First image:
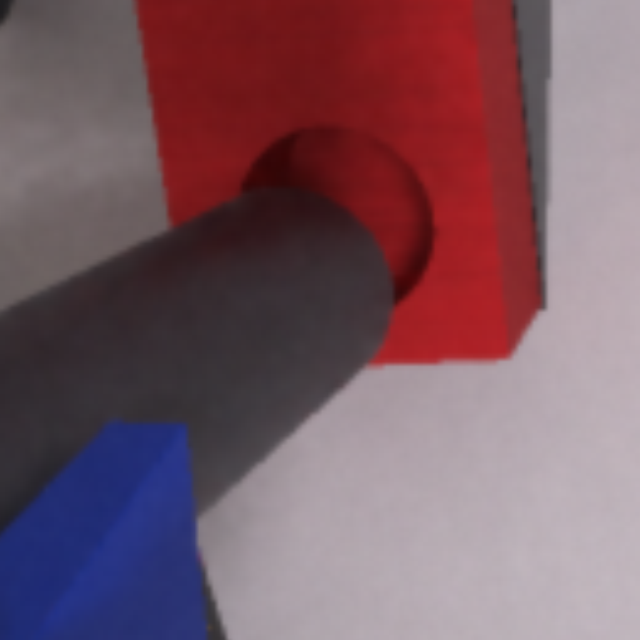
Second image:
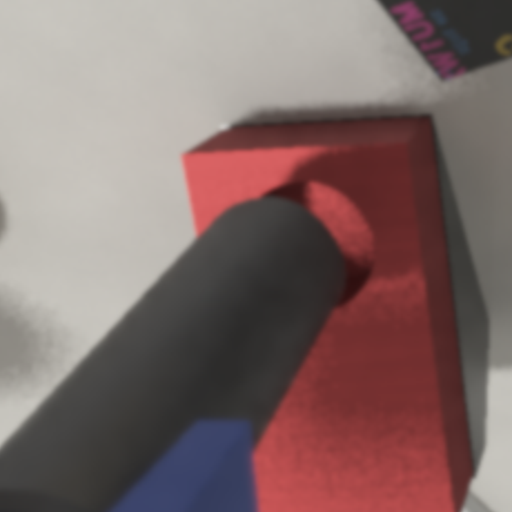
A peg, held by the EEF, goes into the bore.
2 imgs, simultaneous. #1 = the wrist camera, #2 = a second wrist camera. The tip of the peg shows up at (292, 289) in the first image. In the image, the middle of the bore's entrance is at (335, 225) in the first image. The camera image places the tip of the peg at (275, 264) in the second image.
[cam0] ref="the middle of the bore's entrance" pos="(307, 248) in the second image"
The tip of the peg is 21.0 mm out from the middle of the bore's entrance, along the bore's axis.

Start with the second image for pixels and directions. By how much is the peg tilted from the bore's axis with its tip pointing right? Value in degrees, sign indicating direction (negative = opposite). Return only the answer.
-1
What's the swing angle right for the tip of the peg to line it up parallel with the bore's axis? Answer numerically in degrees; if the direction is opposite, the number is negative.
1
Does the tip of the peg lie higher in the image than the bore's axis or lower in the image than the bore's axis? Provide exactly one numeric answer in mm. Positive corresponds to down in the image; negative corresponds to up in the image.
-2.9
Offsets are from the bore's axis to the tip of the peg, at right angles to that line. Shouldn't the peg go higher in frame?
No
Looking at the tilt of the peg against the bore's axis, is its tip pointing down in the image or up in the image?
up
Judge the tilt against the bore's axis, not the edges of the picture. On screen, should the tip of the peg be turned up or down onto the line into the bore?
down
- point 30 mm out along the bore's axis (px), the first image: (268, 284)
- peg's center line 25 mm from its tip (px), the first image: (222, 336)
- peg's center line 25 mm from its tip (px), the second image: (237, 316)
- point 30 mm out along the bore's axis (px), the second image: (263, 296)
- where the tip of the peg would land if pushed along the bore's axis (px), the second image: (305, 233)
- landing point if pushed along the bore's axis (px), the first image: (337, 248)
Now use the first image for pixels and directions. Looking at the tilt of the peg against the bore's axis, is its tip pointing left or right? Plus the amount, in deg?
1° right
